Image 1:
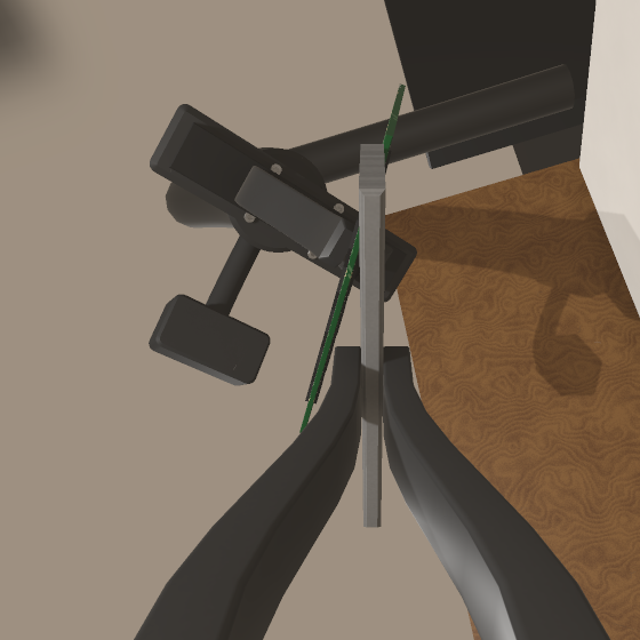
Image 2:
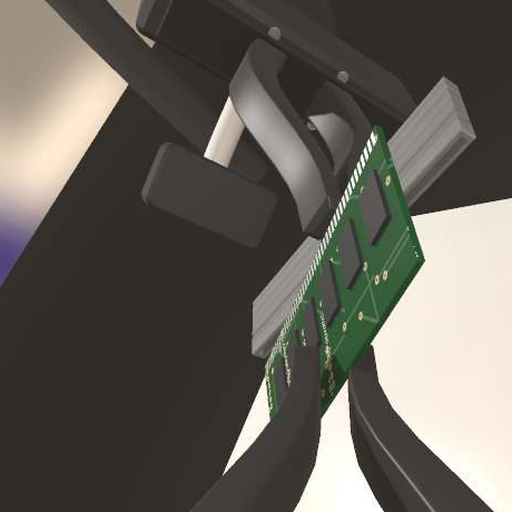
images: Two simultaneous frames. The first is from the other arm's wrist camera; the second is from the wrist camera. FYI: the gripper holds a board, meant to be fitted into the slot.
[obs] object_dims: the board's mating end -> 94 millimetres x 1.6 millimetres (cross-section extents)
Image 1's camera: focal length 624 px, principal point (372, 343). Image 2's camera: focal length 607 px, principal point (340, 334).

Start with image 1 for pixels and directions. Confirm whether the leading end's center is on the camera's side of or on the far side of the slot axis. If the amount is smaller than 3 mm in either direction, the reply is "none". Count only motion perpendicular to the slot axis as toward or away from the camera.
camera's side
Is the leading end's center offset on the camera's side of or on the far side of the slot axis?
camera's side
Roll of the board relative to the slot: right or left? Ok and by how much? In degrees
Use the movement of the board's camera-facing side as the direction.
right, 15°
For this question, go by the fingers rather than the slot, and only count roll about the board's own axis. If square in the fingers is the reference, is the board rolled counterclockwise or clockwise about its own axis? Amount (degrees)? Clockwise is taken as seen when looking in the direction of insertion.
clockwise, 21°
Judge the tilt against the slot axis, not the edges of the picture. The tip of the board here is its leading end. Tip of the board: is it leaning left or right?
Left.
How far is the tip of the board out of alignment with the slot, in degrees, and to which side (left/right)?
6 degrees, left
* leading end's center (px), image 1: (337, 311)
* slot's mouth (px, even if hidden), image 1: (372, 332)
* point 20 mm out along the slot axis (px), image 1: (372, 290)
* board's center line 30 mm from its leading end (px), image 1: (353, 254)
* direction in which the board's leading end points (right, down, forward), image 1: [-0.11, 0.60, -0.79]
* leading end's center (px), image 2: (310, 271)
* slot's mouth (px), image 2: (345, 265)
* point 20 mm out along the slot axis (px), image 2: (351, 320)
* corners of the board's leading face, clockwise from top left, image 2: (370, 133), (377, 135), (270, 363), (266, 362)
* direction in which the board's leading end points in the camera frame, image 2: [-0.16, -0.81, 0.57]
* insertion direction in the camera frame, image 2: [-0.07, -0.78, 0.62]
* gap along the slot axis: 3.4 mm
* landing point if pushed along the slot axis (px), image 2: (310, 262)
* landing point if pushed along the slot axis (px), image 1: (337, 319)
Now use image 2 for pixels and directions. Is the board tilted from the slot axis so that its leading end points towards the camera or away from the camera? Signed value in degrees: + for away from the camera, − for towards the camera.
-4
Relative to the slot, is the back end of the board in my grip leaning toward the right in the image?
Yes
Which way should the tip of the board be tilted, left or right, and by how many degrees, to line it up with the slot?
Right, 5 degrees
